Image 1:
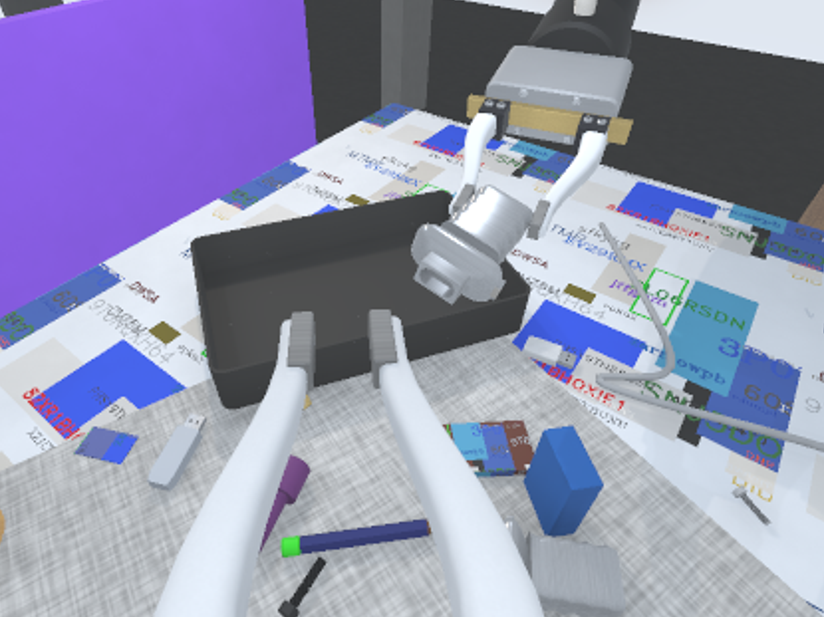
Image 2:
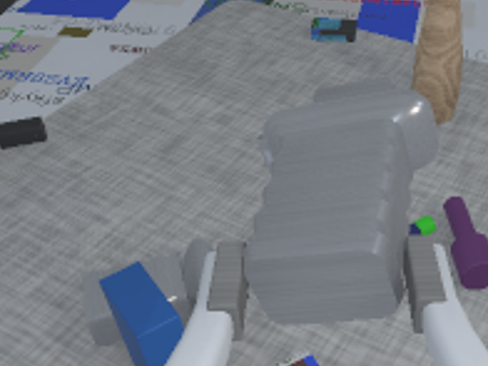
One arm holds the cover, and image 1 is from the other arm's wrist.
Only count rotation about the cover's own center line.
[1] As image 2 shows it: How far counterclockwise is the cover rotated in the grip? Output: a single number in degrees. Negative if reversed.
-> 15
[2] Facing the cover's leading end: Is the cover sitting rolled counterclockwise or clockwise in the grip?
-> Clockwise
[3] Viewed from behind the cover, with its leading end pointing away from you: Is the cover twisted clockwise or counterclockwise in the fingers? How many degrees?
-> Counterclockwise, 15°
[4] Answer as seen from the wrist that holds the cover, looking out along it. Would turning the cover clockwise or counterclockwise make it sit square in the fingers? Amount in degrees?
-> Clockwise, 15°
